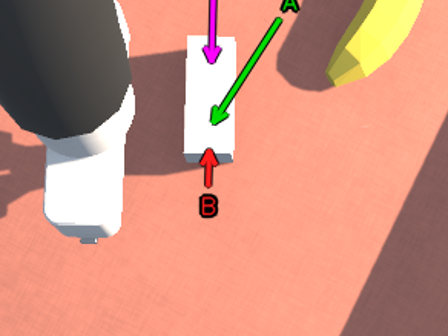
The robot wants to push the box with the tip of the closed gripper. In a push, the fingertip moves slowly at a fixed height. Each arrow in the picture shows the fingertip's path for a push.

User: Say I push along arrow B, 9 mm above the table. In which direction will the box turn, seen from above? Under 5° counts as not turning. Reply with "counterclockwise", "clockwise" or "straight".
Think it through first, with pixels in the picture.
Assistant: The push goes from [208, 185] to [209, 151].
In the picture, it goes mostly up.
The center of mass is at [210, 99].
The push's line passes through the center of mass.
Pushing up, through the center of mass, slides it with almost no turn.
Answer: straight
